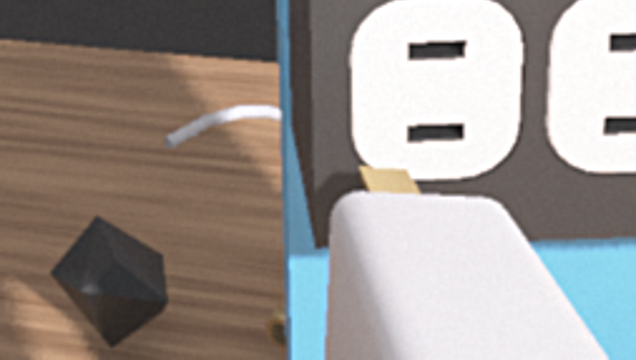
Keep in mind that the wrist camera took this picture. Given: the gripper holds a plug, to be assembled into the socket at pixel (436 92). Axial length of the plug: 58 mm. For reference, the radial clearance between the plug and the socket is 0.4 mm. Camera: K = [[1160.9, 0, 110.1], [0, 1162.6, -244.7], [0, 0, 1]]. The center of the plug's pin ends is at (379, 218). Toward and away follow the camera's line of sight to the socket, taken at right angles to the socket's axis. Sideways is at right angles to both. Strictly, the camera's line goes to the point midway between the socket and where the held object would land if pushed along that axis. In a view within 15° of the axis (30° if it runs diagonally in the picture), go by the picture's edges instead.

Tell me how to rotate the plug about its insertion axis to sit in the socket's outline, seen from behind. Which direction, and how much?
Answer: Counterclockwise, 6 degrees
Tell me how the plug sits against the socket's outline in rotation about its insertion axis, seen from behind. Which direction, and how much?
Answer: Clockwise, 6 degrees
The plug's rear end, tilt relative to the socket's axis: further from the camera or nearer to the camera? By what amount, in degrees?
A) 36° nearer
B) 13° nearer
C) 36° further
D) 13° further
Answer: B
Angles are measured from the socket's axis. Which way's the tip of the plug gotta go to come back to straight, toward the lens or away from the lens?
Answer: Toward
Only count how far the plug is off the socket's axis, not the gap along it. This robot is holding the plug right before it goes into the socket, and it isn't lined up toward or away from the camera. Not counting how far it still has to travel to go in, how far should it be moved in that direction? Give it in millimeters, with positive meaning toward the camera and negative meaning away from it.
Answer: +11.6 mm
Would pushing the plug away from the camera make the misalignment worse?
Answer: Yes
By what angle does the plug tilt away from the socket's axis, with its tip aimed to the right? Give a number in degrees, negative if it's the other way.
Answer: -5
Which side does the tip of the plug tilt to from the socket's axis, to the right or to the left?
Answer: left
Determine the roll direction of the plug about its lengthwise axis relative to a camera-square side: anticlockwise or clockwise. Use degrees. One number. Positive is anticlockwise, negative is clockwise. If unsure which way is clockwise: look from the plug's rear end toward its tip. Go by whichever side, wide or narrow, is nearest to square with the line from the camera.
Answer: -26
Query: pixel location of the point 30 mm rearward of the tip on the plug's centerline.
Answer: (435, 345)
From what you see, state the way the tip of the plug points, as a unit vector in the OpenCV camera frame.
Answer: [0.03, -0.05, 1.00]
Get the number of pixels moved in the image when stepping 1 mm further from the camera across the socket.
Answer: 6.5
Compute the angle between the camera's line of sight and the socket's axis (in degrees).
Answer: 36°
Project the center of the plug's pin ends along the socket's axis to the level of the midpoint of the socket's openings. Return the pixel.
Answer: (370, 187)
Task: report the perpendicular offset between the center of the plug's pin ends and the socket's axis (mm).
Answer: 17.1 mm
